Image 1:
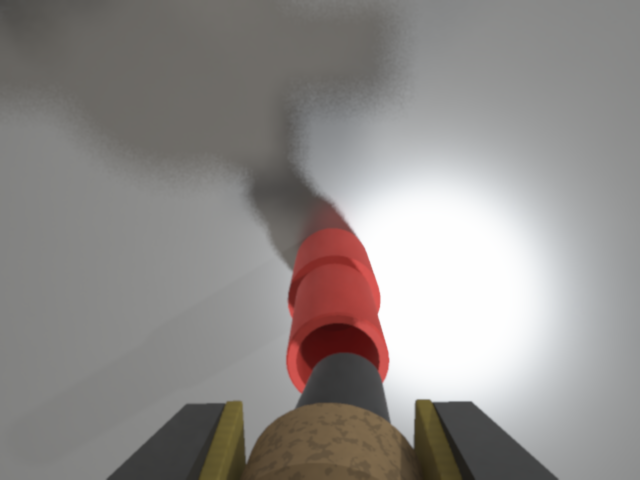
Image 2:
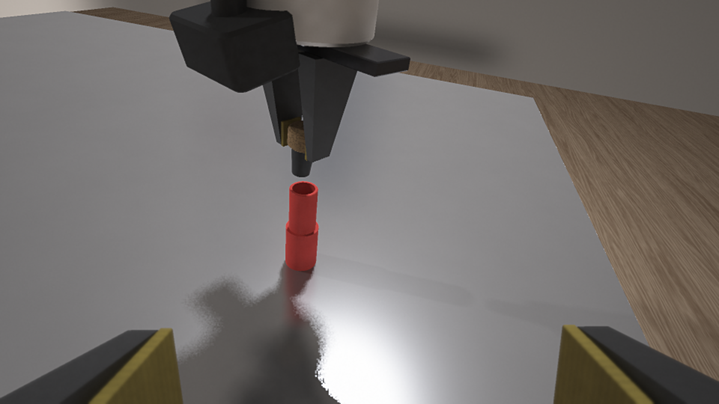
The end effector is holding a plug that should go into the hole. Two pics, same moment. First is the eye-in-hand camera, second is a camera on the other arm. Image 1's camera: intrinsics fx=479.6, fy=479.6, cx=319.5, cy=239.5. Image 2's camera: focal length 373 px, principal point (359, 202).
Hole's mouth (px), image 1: (337, 362)
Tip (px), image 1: (345, 387)
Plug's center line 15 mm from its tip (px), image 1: (337, 452)
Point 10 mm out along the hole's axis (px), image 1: (339, 392)
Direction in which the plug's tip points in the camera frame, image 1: [0.11, -0.21, 0.97]
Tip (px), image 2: (300, 172)
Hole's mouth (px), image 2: (303, 188)
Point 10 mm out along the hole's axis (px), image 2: (304, 174)
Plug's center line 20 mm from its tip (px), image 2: (303, 144)
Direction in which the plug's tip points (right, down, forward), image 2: [-0.18, 0.77, 0.61]
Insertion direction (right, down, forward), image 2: [-0.12, 0.83, 0.55]
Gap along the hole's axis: 12.2 mm
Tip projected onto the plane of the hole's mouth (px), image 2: (300, 188)
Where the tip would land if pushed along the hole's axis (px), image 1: (342, 350)
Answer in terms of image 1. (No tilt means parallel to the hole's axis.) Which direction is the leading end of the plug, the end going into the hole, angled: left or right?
right
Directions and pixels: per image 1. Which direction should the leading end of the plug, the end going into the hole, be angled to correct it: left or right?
left
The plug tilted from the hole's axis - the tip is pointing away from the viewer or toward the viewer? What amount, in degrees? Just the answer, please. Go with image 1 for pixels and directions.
Away, 1°
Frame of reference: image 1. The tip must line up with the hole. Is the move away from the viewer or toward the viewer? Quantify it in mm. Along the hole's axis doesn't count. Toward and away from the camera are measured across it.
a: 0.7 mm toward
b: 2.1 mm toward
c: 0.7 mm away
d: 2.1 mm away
d
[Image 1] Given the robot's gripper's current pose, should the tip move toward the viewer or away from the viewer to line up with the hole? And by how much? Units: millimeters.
Away, 2.1 mm
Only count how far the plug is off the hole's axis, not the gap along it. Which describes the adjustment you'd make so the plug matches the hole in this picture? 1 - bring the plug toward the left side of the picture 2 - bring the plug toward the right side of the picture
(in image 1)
1
